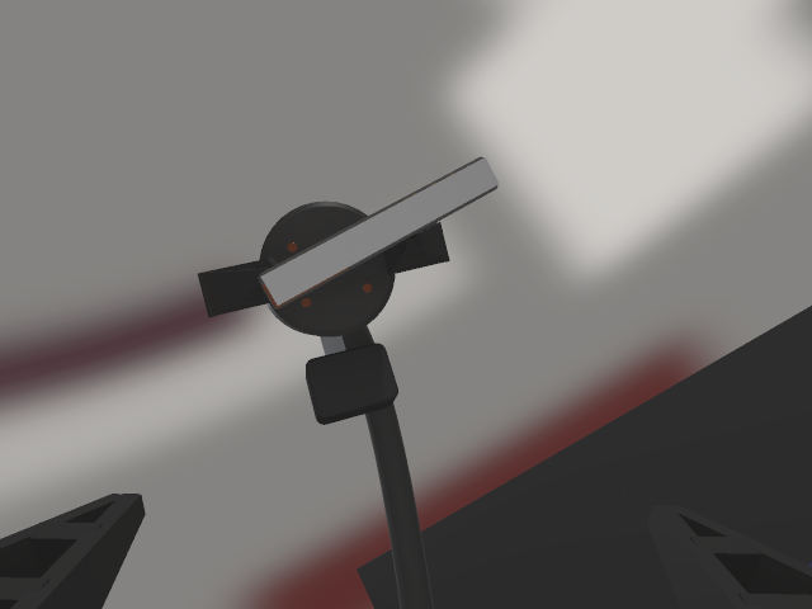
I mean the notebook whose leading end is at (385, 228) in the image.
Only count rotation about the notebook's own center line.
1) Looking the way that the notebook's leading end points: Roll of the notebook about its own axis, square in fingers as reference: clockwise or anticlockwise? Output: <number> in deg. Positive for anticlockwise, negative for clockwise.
-16
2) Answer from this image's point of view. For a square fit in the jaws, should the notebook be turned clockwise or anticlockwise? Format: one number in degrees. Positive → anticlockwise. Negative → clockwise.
-16
